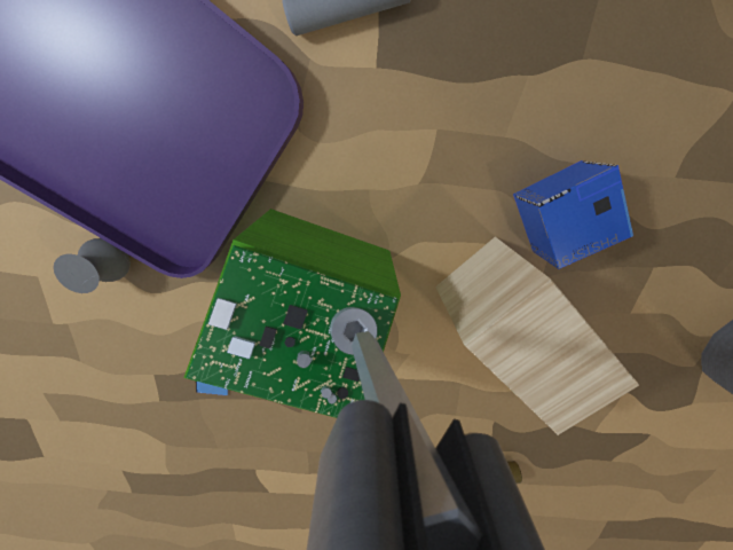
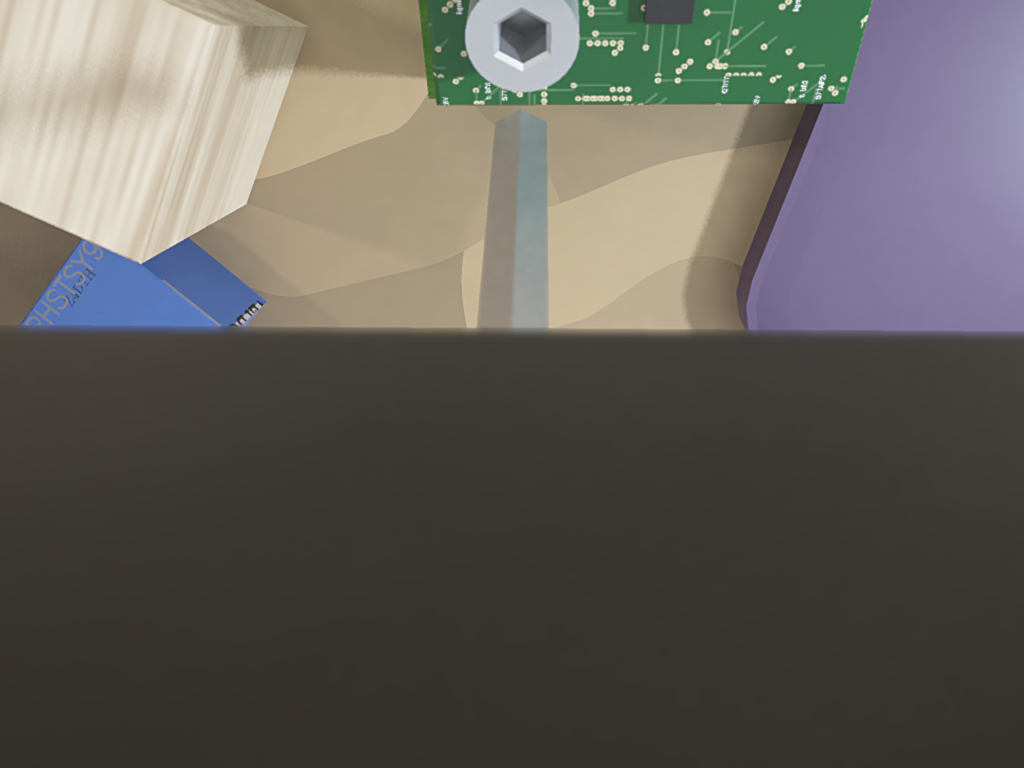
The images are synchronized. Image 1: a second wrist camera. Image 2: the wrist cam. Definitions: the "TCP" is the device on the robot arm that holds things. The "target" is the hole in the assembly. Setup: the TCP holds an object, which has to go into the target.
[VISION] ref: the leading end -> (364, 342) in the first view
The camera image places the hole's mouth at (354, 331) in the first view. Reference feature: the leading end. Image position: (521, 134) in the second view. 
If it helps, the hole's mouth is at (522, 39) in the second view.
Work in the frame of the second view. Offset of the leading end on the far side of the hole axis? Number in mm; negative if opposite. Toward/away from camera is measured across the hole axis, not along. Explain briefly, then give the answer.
Leading end at (521, 134), hole at (522, 39)
Gap along the axis ≈ 28.3 mm
Pushed straight in, it lands at (526, 39)
Its miss has a component of 0.8 px closer to the camera
Scale that way ≈ 5.82 px/mm
Offset = 0.8 / 5.82 = 0.1 mm
So: -0.1

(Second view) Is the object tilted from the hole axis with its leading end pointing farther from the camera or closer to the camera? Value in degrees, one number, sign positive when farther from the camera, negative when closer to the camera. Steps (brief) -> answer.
Leading end at (521, 134)
30 mm back along its center line: (516, 247)
If it were straight, that would be at (513, 272)
The difference has a component of 24.0 px closer to the camera
At about 6.5 px/mm, that's 24.0 / 6.5 = 3.7 mm
Its rear end leans asin(3.7 / 30) = 7° that way, so its leading end points farther from the camera
So: 7

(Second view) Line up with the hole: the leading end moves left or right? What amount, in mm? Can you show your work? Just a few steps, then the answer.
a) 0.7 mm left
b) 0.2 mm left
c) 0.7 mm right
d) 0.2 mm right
Leading end at (521, 134), hole at (522, 39)
Gap along the axis ≈ 28.3 mm
Pushed straight in, it lands at (526, 39)
Its miss has a component of 4.2 px right
Scale that way ≈ 6.1 px/mm
Offset = 4.2 / 6.1 = 0.7 mm
So: a

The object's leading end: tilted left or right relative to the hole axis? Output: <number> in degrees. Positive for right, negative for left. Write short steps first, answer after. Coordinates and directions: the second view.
Leading end at (521, 134)
30 mm back along its center line: (516, 247)
If it were straight, that would be at (513, 272)
The difference has a component of 1.6 px right
At about 8.38 px/mm, that's 1.6 / 8.38 = 0.2 mm
Its rear end leans asin(0.2 / 30) = 0° that way
So: 0
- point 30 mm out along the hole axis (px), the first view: (367, 343)
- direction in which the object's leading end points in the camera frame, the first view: [-0.12, -0.08, 0.99]
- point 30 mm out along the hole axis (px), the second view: (515, 142)
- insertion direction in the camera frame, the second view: [0.04, -0.74, 0.67]
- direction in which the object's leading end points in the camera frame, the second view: [0.03, -0.65, 0.76]
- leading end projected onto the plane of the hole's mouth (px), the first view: (352, 331)

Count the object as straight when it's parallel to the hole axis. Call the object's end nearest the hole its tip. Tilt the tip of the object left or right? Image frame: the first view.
Left

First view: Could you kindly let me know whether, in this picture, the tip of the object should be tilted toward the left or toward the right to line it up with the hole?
The tip should be tilted toward the left.
